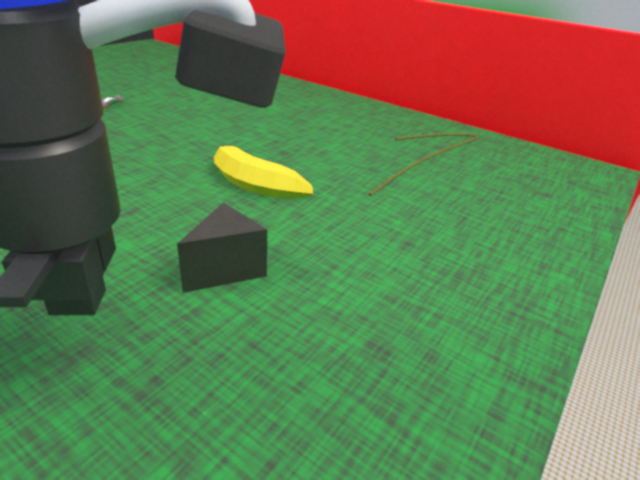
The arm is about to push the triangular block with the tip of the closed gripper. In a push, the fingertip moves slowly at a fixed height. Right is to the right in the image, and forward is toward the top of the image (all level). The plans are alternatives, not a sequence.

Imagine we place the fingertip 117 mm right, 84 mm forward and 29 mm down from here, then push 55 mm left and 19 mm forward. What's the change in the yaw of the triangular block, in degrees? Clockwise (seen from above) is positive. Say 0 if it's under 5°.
-30

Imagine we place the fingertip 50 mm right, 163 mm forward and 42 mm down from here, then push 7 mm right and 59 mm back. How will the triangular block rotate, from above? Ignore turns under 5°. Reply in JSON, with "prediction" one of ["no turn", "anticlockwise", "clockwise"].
{"prediction": "anticlockwise"}

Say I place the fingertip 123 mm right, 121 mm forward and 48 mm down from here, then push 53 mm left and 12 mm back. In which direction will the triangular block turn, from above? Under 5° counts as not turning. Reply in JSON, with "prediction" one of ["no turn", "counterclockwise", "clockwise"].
{"prediction": "clockwise"}

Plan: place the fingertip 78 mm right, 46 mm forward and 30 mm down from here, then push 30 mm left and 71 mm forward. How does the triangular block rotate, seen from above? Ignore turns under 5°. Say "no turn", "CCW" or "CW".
CW
